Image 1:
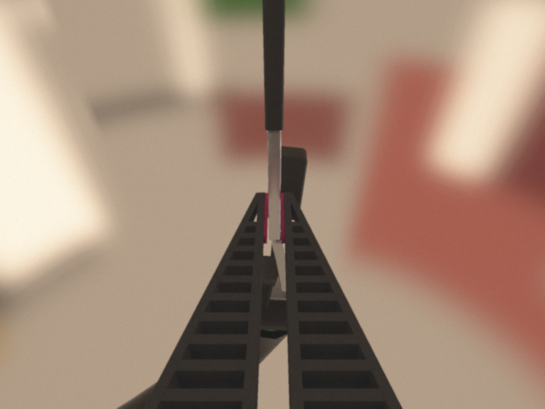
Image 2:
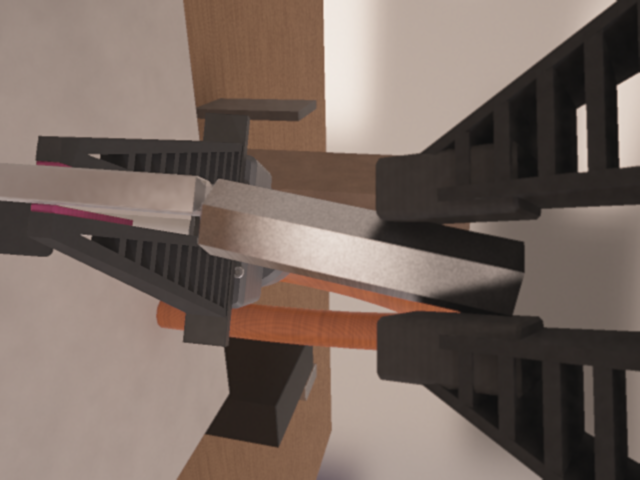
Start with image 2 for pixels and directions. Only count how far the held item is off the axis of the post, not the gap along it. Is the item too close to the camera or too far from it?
Too close
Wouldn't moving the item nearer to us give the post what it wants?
No
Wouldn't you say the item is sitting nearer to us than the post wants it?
Yes
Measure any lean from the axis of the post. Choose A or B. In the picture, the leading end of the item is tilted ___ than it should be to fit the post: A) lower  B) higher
B
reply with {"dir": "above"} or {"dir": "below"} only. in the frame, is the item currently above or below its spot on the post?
{"dir": "below"}
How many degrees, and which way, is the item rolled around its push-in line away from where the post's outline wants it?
13.4° clockwise.
